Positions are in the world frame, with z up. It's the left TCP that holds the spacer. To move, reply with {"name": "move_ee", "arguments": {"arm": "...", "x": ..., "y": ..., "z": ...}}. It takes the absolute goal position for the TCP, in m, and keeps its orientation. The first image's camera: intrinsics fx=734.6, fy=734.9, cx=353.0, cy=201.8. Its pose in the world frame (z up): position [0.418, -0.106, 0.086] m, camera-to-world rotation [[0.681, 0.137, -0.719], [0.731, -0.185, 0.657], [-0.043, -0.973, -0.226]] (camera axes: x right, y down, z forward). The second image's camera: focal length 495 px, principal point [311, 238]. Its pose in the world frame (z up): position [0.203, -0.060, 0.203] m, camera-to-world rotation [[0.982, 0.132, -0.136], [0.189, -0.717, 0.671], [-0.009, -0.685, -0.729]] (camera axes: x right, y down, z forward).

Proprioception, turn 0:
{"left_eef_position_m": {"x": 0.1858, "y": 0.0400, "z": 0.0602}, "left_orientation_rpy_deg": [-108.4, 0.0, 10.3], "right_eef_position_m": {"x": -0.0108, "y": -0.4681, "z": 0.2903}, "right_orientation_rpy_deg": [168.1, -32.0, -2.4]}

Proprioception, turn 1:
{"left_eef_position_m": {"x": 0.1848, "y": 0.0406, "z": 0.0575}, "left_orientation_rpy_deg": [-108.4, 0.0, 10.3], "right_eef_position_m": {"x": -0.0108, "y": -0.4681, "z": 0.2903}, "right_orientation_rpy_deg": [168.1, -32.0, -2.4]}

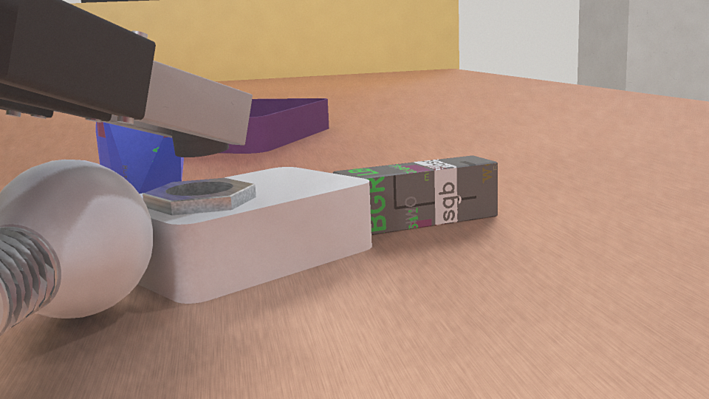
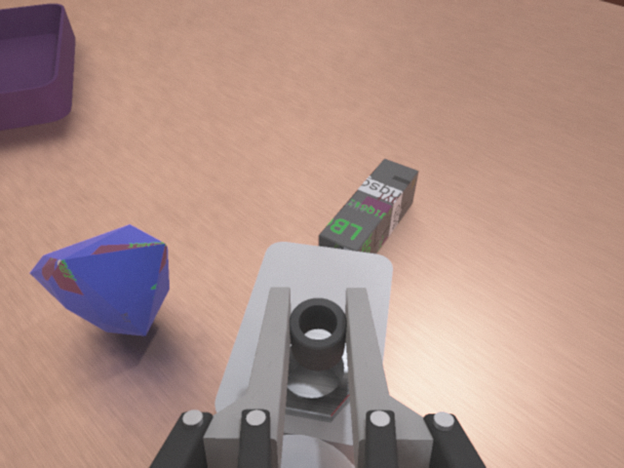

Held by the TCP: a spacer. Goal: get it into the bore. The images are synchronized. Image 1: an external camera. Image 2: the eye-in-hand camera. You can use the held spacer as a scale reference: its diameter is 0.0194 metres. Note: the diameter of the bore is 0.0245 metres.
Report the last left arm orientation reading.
[-108.4, 0.0, 10.3]
